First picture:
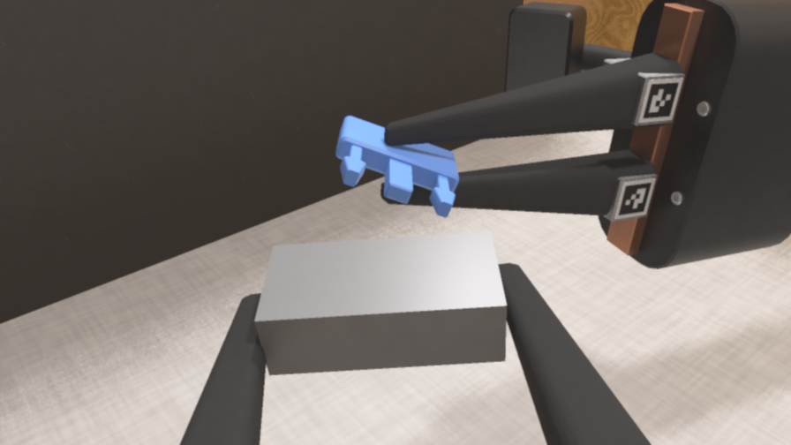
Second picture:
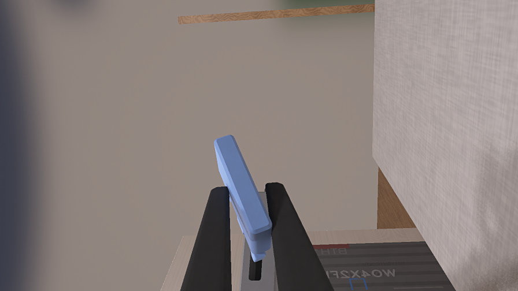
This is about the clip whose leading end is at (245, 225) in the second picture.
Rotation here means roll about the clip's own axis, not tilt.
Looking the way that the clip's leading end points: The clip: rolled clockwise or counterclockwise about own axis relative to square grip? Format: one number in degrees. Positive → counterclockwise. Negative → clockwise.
16.8

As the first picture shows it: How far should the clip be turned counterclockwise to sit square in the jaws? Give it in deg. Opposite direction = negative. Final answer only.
16.8

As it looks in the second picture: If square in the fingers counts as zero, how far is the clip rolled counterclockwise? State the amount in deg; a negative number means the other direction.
16.8
